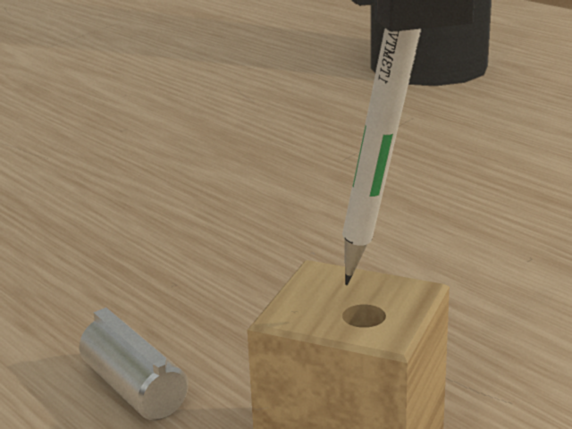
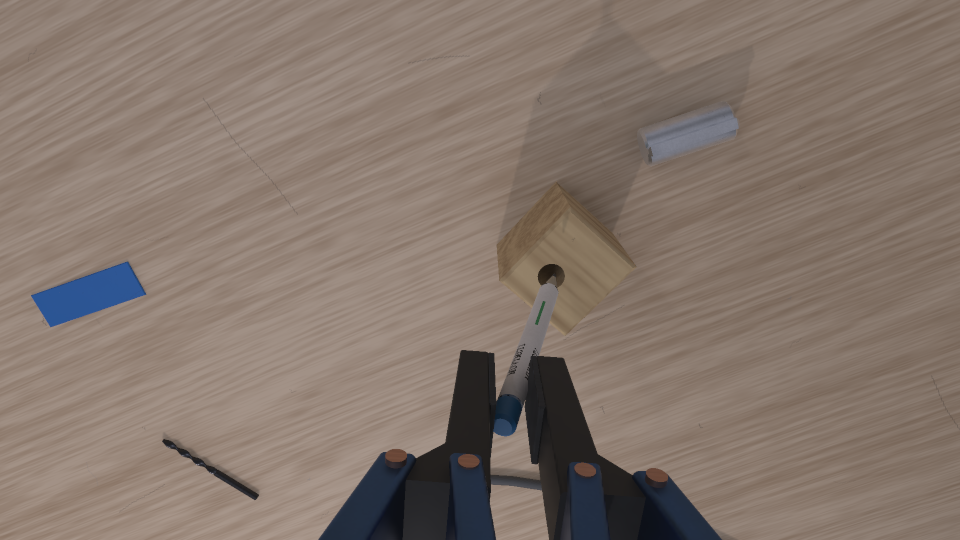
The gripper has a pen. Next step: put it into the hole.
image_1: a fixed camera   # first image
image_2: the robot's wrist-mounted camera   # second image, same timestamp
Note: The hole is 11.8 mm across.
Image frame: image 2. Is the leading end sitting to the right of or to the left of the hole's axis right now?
right
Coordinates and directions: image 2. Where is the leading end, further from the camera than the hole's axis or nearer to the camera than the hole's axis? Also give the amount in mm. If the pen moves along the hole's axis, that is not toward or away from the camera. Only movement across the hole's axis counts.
nearer, 4.6 mm
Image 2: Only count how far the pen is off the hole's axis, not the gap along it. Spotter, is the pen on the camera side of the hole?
Yes
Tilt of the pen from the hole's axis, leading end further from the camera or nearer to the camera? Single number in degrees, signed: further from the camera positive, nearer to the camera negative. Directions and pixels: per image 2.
0
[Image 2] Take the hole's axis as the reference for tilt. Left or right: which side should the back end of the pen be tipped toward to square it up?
Right
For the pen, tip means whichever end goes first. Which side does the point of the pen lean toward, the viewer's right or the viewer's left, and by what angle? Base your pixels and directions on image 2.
The viewer's right, 15°
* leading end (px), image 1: x=346, y=284
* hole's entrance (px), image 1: x=364, y=315
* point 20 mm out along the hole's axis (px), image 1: x=363, y=250
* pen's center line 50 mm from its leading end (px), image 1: x=381, y=125
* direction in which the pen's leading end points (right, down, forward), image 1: [-0.13, 0.78, 0.61]
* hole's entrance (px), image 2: x=551, y=276
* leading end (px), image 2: x=554, y=274
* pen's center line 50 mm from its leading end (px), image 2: x=534, y=334
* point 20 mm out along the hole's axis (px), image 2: x=556, y=293
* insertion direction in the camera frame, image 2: [0.01, -0.33, 0.95]
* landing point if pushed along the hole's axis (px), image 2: x=551, y=266
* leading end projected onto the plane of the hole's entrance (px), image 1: x=346, y=319
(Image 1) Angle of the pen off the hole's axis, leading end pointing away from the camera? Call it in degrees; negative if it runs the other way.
11
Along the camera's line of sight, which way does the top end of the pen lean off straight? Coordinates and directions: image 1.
Toward the camera
